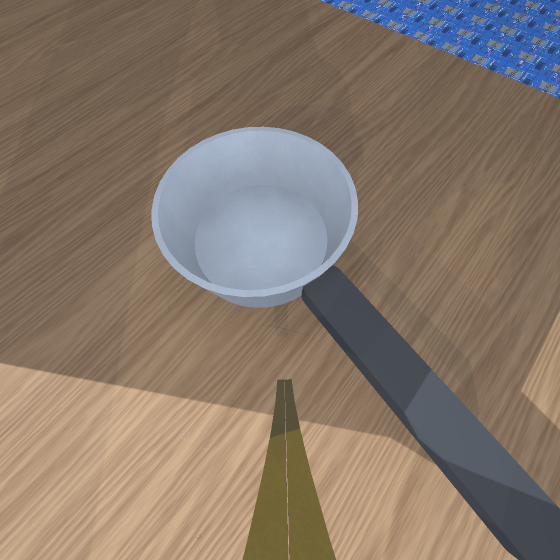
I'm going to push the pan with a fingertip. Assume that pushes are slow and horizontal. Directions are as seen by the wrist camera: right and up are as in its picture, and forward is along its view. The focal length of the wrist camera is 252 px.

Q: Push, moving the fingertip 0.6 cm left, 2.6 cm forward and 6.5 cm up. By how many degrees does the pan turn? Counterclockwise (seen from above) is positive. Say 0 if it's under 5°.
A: 0
